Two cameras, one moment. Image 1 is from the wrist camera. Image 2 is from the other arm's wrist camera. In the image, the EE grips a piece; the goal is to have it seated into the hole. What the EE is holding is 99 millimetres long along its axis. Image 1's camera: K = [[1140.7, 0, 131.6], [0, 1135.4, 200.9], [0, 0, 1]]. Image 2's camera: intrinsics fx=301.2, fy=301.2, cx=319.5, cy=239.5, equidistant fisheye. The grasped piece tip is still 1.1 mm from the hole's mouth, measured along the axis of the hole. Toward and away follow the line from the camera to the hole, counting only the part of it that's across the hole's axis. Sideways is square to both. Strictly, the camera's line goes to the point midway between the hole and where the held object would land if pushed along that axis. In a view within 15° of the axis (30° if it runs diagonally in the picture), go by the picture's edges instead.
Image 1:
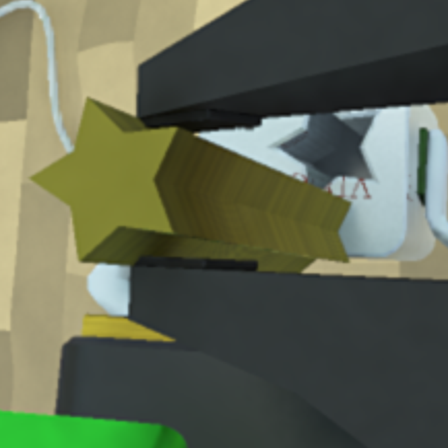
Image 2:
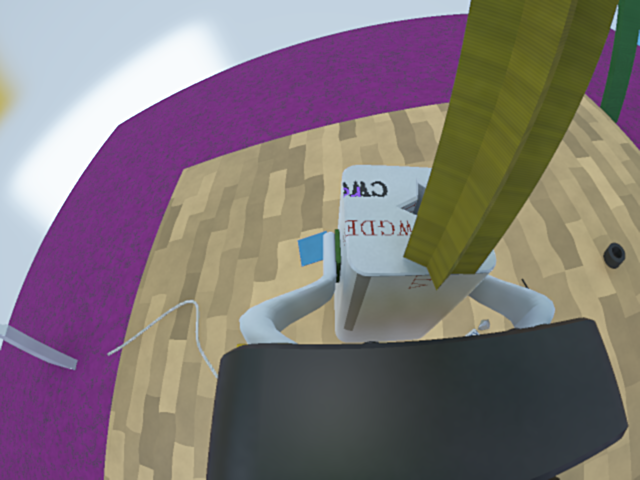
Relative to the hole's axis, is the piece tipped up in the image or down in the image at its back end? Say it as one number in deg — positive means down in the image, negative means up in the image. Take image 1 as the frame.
-1.4
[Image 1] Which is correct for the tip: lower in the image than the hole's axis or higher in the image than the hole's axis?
Lower
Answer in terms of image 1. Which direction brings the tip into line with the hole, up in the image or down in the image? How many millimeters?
Up, 16.4 mm
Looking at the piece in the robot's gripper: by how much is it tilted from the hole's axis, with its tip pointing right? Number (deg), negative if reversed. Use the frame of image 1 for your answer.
2.2
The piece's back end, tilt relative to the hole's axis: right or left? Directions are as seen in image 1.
Left
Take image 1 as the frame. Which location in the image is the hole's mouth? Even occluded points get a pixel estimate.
[328, 147]
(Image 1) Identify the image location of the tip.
[309, 231]
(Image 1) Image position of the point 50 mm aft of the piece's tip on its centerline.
[234, 212]
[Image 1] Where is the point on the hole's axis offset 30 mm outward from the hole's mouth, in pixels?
[297, 128]
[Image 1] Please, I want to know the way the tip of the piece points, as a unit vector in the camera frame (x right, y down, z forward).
[0.37, 0.08, 0.92]
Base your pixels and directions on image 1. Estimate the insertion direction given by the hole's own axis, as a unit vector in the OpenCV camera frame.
[0.34, 0.06, 0.94]
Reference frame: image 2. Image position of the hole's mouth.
[436, 207]
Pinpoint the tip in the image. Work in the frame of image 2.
[440, 255]
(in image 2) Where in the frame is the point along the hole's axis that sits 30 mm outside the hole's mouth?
[472, 120]
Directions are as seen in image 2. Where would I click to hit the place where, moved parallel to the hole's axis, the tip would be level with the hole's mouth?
[439, 257]
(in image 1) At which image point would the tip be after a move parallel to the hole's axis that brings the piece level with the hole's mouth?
[310, 231]
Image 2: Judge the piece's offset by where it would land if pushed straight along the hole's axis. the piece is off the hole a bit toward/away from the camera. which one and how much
toward, 15.1 mm
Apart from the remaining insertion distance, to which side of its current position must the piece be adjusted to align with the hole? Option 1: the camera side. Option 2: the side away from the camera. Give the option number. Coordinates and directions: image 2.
2
